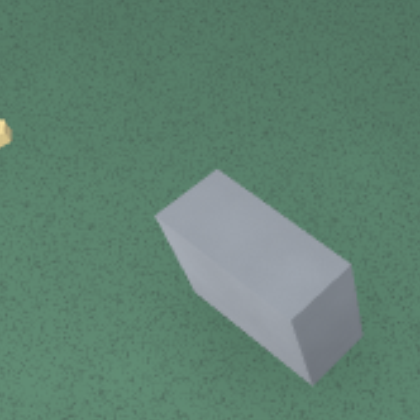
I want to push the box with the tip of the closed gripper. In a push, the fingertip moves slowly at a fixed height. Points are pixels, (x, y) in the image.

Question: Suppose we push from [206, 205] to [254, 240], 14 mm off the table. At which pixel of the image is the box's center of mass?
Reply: [265, 279]

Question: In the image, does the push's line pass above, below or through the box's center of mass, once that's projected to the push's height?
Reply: Above it

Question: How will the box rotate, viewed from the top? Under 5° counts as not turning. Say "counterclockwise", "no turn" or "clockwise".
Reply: clockwise
